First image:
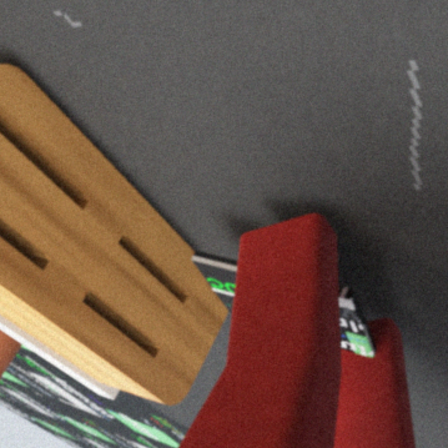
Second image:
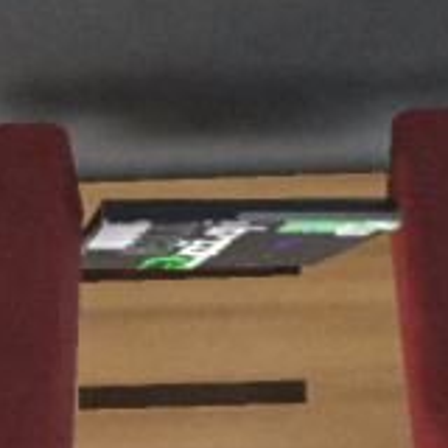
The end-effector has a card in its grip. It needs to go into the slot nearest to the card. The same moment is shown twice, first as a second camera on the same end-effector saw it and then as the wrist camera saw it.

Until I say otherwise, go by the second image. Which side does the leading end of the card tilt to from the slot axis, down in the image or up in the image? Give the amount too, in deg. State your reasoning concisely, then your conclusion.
Leading end at (192,257)
30 mm back along its center line: (250,214)
If it were straight, that would be at (177,221)
The difference has a component of 6.6 px up in the image
At about 12.6 px/mm, that's 6.6 / 12.6 = 0.5 mm
Its back end leans asin(0.5 / 30) = 1° that way, so its leading end points down in the image
So: 1° down
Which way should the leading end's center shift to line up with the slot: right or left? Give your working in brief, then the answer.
Leading end at (192,257), slot at (188,267)
Gap along the axis ≈ 16.1 mm
Pushed straight in, it lands at (198,271)
Its miss has a component of 10.7 px right
Scale that way ≈ 9.18 px/mm
Offset = 10.7 / 9.18 = 1.2 mm
So: left
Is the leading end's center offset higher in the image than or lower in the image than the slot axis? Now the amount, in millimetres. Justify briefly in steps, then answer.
Leading end at (192,257), slot at (188,267)
Gap along the axis ≈ 16.1 mm
Pushed straight in, it lands at (198,271)
Its miss has a component of 3.9 px down in the image
Scale that way ≈ 9.3 px/mm
Offset = 3.9 / 9.3 = 0.4 mm
So: 0.4 mm lower
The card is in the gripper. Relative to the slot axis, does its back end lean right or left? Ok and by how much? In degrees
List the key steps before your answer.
Leading end at (192,257)
30 mm back along its center line: (250,214)
If it were straight, that would be at (177,221)
The difference has a component of 73.3 px right
At about 12.56 px/mm, that's 73.3 / 12.56 = 5.8 mm
Its back end leans asin(5.8 / 30) = 11° that way, so its leading end points left
So: 11° right
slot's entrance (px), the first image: (155,270)
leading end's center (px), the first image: (215,285)
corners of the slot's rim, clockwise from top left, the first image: (124,232), (188,294), (183,304), (117,243)
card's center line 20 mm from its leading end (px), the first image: (305,310)
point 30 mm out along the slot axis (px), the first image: (269,291)
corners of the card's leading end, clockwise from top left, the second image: (71,247), (311,245), (312,266), (71,269)
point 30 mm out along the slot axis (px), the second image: (173,237)
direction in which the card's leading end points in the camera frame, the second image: [-0.14, 0.27, 0.95]
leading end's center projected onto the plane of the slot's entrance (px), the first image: (157,275)
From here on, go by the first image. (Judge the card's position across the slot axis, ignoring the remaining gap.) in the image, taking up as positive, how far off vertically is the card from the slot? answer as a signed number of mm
-0.9 mm
